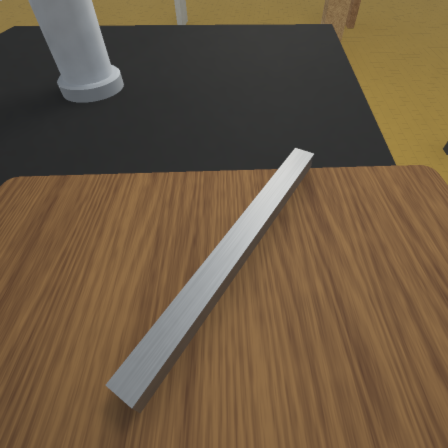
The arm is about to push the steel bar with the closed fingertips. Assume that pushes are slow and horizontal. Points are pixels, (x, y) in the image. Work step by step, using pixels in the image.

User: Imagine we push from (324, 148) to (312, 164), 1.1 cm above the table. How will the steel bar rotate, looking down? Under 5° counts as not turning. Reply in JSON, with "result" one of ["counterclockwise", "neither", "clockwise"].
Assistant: Center of mass: (240, 242)
Looking along the push, its line passes 1.0 cm left of the center of mass.
The fingertip meets that side 46° from head-on, so it slides along it, and the force ends up near the center of mass.
Answer: {"result": "neither"}
